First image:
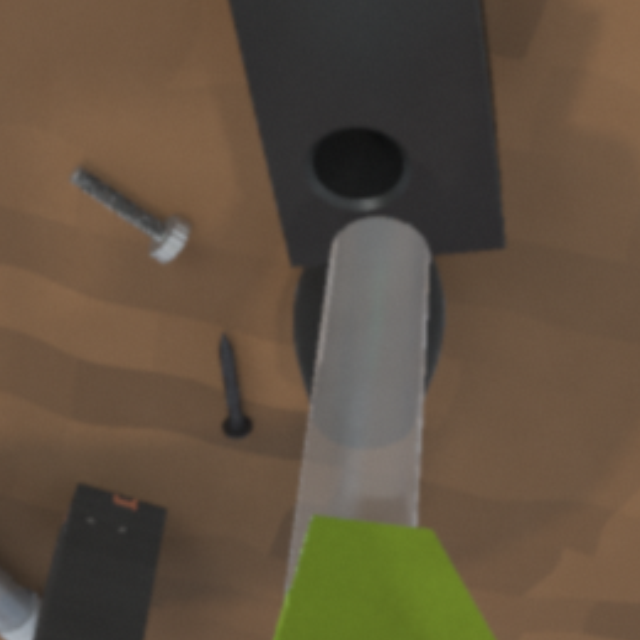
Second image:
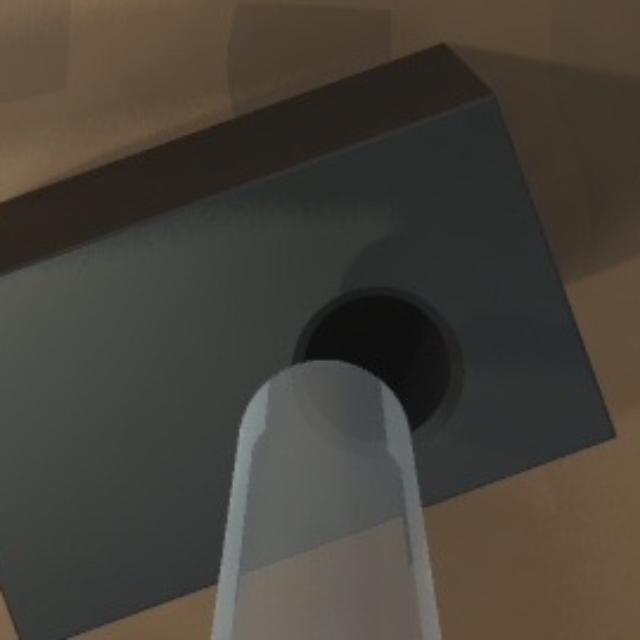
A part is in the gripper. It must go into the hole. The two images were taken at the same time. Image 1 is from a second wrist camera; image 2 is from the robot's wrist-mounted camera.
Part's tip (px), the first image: (380,250)
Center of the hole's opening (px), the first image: (358,169)
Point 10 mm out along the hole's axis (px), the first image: (355,212)
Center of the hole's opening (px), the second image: (377,372)
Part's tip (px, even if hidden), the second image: (324,438)
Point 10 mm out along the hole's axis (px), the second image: (384,411)
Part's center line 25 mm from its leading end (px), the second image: (325,615)
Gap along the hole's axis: 23.5 mm
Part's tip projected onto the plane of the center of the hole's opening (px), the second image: (319,341)
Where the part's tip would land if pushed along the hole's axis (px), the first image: (384,144)
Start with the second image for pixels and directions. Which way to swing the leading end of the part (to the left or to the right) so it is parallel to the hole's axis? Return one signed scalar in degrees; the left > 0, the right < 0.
1
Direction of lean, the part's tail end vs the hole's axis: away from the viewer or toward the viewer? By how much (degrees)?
Away, 2°
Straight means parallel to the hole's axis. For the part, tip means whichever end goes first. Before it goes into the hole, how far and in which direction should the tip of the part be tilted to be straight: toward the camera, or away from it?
2° away from the camera
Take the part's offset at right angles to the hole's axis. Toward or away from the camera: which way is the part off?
Toward the camera
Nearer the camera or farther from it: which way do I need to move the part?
Farther from it.
